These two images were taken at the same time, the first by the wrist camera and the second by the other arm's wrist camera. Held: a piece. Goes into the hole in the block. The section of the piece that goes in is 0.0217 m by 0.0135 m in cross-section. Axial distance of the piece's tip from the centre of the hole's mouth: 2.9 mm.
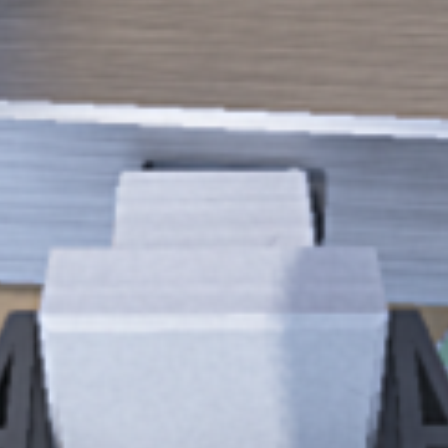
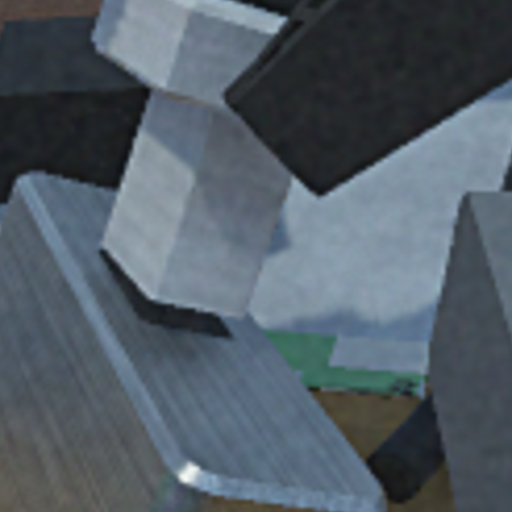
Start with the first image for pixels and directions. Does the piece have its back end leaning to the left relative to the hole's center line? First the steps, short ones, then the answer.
Tip at (213, 218)
30 mm back along its center line: (214, 397)
If it were straight, that would be at (185, 397)
The difference has a component of 28.9 px to the right
At about 10.18 px/mm, that's 28.9 / 10.18 = 2.8 mm
Its back end leans asin(2.8 / 30) = 5° that way, so its tip points to the left
So: No
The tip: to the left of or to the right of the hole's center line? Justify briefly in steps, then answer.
Tip at (213, 218), hole at (234, 211)
Gap along the axis ≈ 2.9 mm
Pushed straight in, it lands at (215, 204)
Its miss has a component of 19.6 px to the left
Scale that way ≈ 8.25 px/mm
Offset = 19.6 / 8.25 = 2.4 mm
So: Left
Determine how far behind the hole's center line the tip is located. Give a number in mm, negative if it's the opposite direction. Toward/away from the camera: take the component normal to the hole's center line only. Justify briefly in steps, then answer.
The first image: tip at (213, 218), hole at (234, 211)
The second image: tip at (170, 279), hole at (164, 293)
Let g be the gap along the axis, d the offset away from the first image's camera, and s the offset to the right in the first image
s ≈ -2.4 mm
In the first image it looks 1.2 mm out along the axis: 0.59 g + 0.81 d + 0.01 s = 1.2
In the second image it looks 1.9 mm out along the axis: 0.94 g + 0.11 d + 0.32 s = 1.9
Solving: g = 2.9 mm, d = -0.6 mm
So: -0.6
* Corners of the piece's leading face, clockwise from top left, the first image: (118, 171), (306, 170), (302, 262), (124, 263)
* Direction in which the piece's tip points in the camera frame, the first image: [-0.01, -0.57, 0.82]
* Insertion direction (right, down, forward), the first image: [0.09, -0.57, 0.82]
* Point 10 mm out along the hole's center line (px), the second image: (190, 226)
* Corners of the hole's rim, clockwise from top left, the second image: (96, 248), (185, 268), (237, 341), (140, 321)
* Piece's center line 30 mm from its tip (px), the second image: (243, 61)
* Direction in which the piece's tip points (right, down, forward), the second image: [-0.30, 0.94, 0.18]
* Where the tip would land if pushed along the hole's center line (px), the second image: (162, 299)
